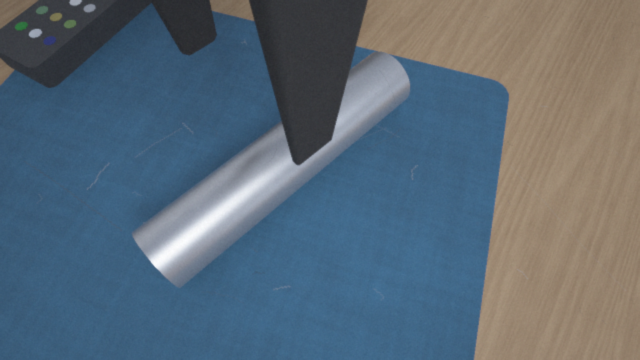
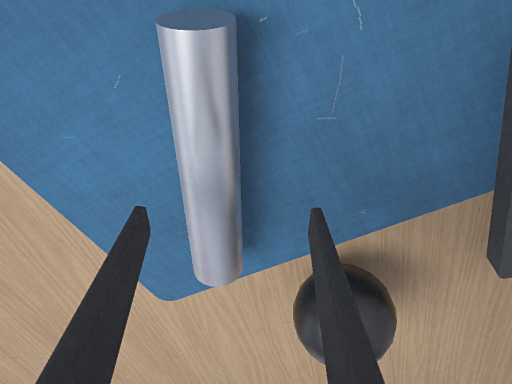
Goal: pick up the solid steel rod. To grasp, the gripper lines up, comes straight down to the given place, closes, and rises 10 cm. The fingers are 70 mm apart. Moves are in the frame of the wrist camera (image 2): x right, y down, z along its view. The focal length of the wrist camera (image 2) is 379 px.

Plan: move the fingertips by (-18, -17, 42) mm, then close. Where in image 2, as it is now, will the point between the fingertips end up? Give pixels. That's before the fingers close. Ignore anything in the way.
(201, 183)

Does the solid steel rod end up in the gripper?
Yes
